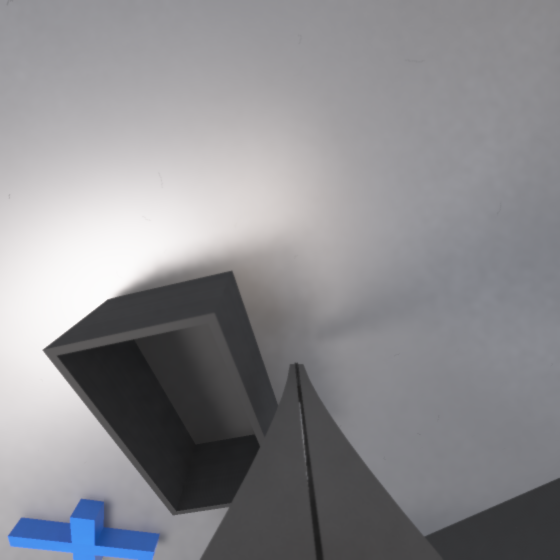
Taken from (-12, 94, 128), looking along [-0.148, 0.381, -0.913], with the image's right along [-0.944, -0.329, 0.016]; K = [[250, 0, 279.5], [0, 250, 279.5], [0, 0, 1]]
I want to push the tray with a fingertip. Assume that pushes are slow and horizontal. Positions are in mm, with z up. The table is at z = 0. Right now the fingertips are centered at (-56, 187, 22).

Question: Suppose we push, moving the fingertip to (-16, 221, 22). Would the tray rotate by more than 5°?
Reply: No
